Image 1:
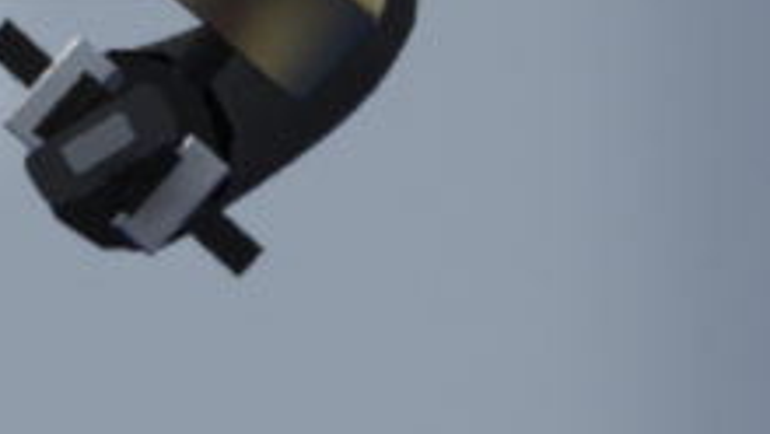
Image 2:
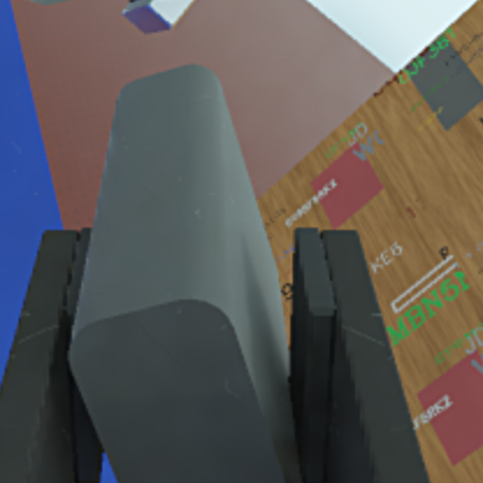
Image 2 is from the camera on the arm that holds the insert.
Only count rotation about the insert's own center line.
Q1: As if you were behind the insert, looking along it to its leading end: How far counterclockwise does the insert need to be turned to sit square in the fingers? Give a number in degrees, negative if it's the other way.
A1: -16.5
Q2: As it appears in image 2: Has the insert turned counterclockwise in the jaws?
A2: Yes
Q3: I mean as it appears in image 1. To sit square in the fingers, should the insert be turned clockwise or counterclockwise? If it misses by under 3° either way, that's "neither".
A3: Counterclockwise
